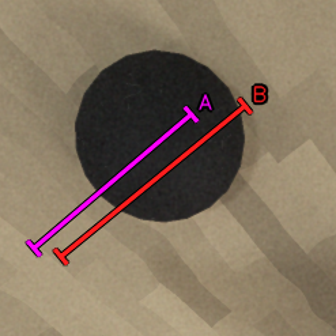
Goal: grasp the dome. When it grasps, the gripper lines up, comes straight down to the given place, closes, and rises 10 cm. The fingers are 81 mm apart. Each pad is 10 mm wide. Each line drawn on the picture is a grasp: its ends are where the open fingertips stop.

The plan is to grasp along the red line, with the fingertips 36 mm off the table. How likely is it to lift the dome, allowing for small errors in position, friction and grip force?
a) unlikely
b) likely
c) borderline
a
